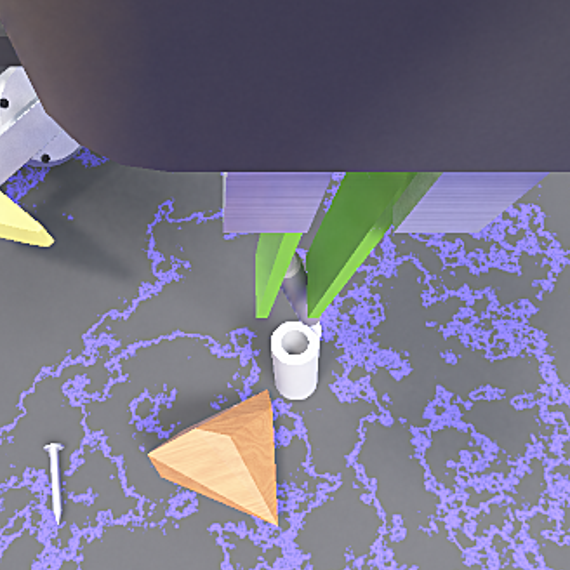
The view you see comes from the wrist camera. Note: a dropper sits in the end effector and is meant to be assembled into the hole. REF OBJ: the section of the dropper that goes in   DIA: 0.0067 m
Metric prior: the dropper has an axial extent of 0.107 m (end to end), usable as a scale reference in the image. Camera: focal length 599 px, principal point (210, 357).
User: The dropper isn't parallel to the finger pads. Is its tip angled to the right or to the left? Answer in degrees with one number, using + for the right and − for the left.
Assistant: 15
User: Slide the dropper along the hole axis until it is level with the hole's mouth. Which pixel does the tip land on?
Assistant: (318, 345)
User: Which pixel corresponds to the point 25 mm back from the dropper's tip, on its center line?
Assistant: (313, 323)
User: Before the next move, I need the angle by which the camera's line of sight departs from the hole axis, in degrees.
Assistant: 24
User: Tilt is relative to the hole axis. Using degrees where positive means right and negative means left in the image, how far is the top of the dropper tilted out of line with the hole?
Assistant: -6°
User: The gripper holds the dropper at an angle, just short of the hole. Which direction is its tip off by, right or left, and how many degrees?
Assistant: Right, 6 degrees
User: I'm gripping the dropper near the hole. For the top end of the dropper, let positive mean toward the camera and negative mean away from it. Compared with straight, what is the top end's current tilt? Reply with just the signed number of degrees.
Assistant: 15
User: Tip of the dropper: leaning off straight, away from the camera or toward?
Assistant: Away
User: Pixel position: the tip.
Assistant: (319, 335)
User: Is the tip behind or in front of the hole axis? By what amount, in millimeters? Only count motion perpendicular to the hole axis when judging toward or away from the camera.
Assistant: 1 mm in front
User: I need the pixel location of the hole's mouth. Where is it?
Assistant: (294, 342)
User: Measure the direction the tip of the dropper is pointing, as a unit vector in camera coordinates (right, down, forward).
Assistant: [0.26, 0.14, 0.96]
